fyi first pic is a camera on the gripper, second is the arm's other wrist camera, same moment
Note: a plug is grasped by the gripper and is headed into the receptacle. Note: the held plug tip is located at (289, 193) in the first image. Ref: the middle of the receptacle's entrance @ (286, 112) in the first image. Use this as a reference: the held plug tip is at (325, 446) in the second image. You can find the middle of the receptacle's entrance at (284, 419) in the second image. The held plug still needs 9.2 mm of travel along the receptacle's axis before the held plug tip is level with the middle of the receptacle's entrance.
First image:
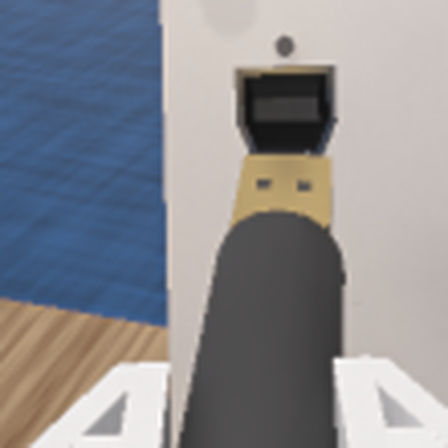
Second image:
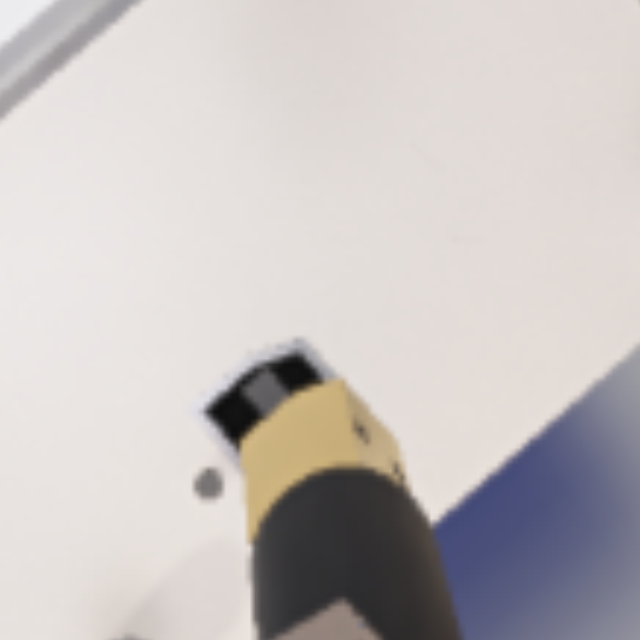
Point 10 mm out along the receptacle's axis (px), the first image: (287, 157)
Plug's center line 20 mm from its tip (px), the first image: (273, 328)
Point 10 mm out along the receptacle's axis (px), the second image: (281, 491)
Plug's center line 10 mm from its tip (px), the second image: (340, 532)
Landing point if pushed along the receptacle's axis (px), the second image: (324, 383)
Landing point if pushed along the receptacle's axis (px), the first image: (287, 149)

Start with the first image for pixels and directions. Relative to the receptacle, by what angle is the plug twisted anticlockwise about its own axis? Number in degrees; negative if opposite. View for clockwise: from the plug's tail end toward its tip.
0

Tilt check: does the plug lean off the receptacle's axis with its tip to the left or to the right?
Right

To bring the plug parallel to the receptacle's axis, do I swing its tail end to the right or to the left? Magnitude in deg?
4 degrees right

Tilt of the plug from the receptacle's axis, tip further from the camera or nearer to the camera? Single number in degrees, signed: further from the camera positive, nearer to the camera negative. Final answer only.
-2

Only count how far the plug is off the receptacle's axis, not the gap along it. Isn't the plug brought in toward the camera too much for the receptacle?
No

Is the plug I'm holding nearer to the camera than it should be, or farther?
It's farther than it should be.

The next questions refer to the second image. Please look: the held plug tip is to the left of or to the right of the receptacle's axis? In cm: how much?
0.27 cm right

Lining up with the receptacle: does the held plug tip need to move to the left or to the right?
Left
